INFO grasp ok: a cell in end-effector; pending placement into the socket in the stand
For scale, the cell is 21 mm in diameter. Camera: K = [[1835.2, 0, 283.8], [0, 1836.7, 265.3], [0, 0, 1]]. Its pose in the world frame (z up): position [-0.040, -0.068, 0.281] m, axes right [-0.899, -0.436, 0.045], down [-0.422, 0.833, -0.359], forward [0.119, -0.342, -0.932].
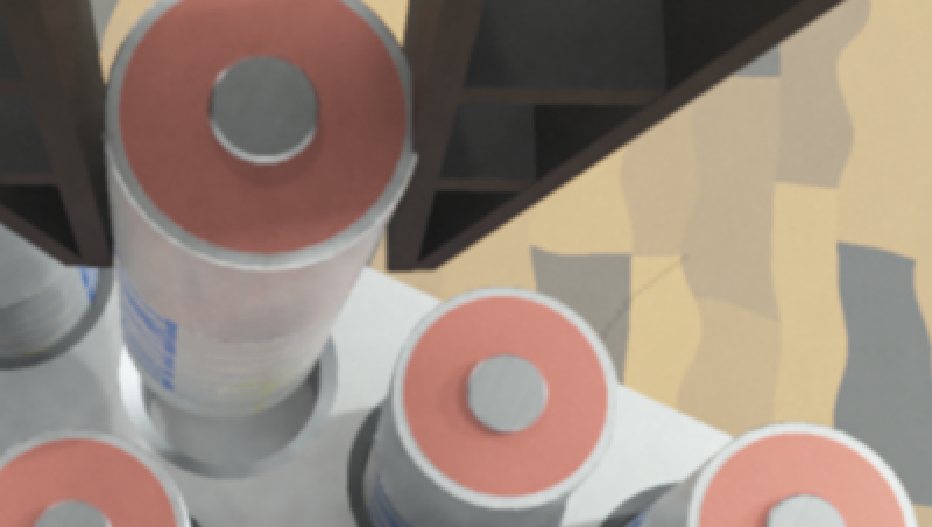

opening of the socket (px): (229, 371)
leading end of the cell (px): (223, 317)
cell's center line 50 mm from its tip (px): (247, 191)
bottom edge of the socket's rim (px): (228, 462)
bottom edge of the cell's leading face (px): (222, 419)
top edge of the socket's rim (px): (230, 282)
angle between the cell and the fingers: 7°
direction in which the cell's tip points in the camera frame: [-0.07, 0.22, 0.97]
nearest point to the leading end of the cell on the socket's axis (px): (223, 308)
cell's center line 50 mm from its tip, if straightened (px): (207, 147)
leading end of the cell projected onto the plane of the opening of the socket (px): (228, 380)
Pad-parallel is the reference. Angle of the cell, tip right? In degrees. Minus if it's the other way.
-4
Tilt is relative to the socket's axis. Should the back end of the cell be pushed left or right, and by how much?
Left, 4°
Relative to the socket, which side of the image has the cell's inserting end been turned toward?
Left
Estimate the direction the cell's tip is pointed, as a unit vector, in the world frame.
[0.09, -0.12, -0.99]
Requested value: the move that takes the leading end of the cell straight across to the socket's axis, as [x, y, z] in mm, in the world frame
[0.4, -1.0, 0.1]
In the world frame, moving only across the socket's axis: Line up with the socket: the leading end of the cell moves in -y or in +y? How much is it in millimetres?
-y, 1.0 mm
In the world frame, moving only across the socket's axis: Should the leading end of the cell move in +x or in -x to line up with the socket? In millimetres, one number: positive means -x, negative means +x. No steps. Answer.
-0.4
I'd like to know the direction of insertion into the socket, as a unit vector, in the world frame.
[0.00, -0.08, -1.00]
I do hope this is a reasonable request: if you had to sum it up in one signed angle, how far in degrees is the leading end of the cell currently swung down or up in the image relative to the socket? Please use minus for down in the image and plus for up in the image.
+4°
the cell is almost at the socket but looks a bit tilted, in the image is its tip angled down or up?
its tip is angled up.
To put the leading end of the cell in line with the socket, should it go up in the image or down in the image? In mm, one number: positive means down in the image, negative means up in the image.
-1.0
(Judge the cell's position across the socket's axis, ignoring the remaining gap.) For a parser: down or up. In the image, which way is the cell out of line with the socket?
down
